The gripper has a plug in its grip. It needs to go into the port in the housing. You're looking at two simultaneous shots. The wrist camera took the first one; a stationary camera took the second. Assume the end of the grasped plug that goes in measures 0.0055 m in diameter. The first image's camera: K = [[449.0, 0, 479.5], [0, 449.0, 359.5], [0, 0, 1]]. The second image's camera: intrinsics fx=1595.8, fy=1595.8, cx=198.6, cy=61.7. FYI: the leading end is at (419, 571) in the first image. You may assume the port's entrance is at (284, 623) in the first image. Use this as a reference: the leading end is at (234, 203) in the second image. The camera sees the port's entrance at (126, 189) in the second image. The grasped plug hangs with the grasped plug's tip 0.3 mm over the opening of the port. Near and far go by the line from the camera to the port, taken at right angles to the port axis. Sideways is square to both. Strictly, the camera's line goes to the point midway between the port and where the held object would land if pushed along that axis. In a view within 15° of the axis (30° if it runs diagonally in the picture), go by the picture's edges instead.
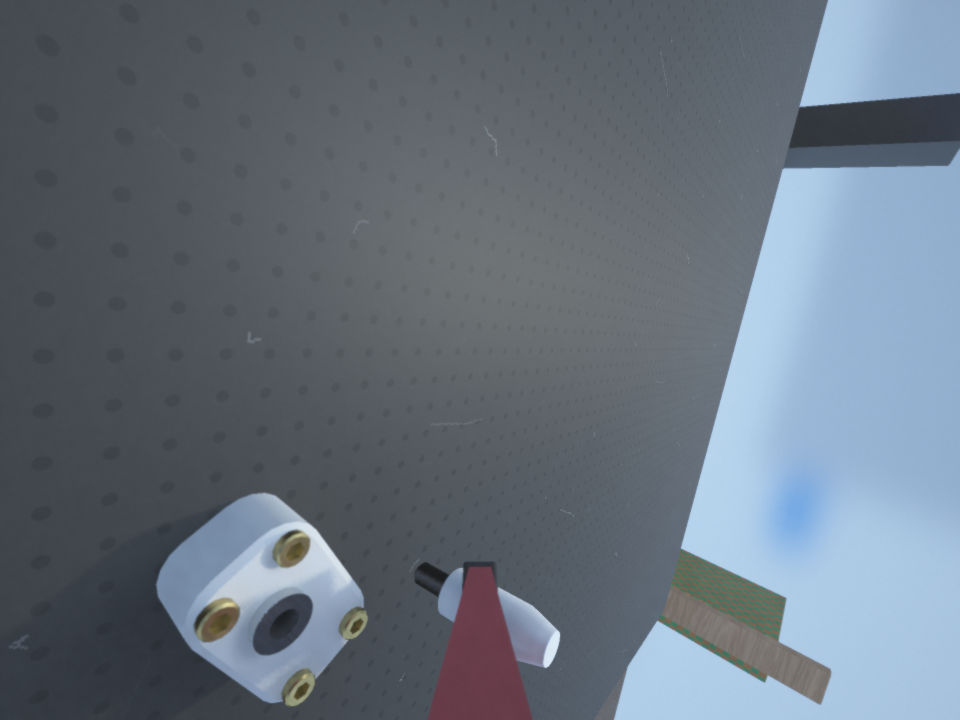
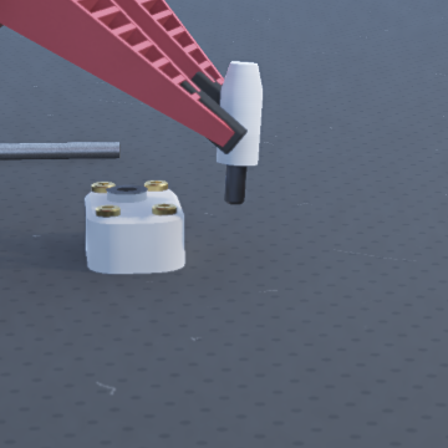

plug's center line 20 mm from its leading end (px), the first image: (483, 609)
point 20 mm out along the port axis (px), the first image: (346, 695)
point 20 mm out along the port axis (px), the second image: (125, 118)
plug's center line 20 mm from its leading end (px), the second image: (239, 128)
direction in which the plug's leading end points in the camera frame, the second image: [-0.07, 0.99, 0.08]
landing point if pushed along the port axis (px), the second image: (234, 204)
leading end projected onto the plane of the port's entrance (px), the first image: (418, 571)
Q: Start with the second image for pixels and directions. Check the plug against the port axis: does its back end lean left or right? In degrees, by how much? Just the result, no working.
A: right, 5°
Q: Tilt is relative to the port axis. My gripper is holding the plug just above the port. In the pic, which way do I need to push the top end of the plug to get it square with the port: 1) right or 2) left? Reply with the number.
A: 2
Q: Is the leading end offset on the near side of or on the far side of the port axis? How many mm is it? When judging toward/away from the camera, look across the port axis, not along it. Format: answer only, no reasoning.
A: near side, 21.7 mm
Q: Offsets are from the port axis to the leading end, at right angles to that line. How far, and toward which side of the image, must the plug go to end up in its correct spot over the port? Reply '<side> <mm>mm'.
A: left 29.0mm
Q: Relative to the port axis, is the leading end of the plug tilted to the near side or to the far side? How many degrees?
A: near side, 3°
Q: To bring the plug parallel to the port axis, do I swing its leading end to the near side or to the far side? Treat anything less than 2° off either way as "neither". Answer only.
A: far side
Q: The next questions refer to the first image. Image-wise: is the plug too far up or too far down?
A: Too far up
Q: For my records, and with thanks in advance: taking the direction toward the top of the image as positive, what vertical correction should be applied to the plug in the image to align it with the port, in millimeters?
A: -24.4 mm
